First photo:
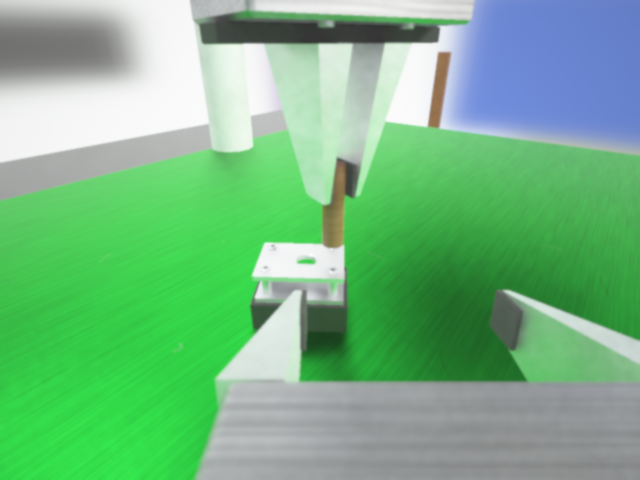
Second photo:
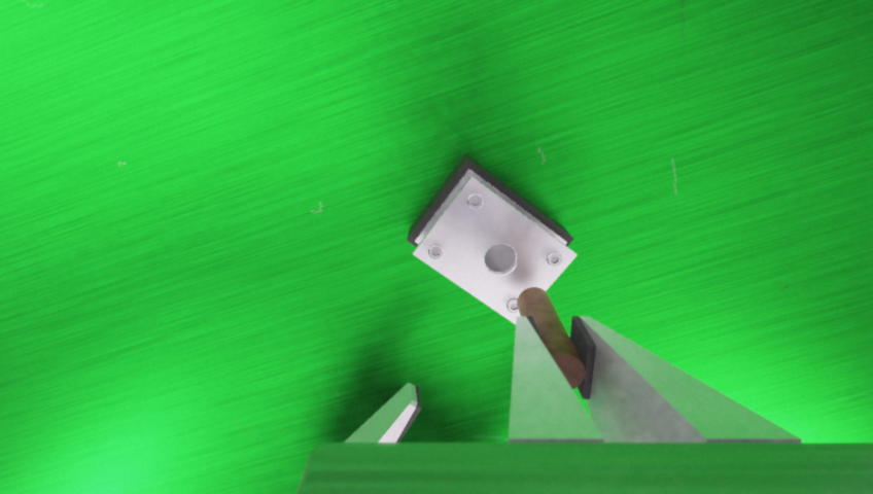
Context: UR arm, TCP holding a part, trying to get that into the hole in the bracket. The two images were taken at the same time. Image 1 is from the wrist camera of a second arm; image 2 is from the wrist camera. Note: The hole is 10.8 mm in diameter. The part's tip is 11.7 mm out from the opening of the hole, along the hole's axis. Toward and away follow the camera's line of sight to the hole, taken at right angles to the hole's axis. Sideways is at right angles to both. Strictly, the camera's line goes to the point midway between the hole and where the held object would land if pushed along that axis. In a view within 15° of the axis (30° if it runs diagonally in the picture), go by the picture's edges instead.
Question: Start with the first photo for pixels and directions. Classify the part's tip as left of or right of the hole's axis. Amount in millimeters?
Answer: Right, 13.2 mm

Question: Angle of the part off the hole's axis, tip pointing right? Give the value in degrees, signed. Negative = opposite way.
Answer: 0

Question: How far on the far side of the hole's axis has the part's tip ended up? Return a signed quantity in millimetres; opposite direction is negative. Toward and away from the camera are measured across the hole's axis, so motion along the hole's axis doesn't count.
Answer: -3.3

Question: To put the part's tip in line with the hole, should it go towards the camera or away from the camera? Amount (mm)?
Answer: Away, 3.3 mm
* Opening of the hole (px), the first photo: (306, 259)
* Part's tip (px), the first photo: (332, 243)
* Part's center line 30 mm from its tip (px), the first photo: (333, 185)
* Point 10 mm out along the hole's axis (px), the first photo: (305, 243)
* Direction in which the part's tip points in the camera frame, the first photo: [0.00, 0.87, 0.49]
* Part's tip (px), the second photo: (533, 302)
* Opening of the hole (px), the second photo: (500, 259)
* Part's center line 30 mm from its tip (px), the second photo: (554, 352)
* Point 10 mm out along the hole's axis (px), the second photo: (504, 270)
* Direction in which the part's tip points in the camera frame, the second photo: [0.00, -0.32, 0.95]
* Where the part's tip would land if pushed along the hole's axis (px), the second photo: (527, 287)
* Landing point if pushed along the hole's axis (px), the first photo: (332, 263)
